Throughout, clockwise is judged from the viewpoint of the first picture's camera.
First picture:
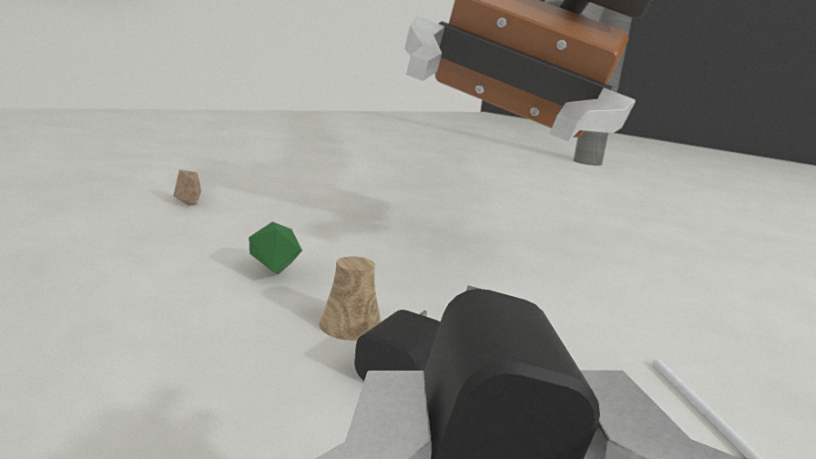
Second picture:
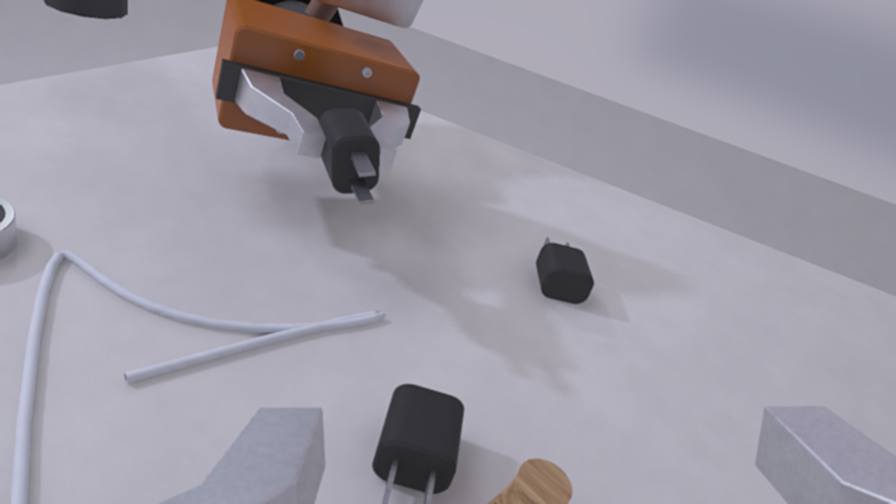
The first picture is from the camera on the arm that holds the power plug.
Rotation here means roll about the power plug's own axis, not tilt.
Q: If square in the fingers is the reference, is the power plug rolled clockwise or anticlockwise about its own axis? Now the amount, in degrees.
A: Clockwise, 16°
